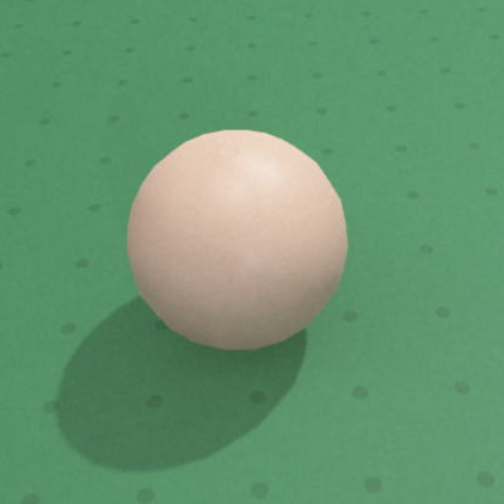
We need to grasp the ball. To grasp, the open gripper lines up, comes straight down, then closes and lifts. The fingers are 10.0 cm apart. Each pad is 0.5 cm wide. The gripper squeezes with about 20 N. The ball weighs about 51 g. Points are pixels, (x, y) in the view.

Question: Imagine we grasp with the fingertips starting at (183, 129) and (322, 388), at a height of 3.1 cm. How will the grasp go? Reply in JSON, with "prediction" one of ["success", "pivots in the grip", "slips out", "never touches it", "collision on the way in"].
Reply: {"prediction": "success"}
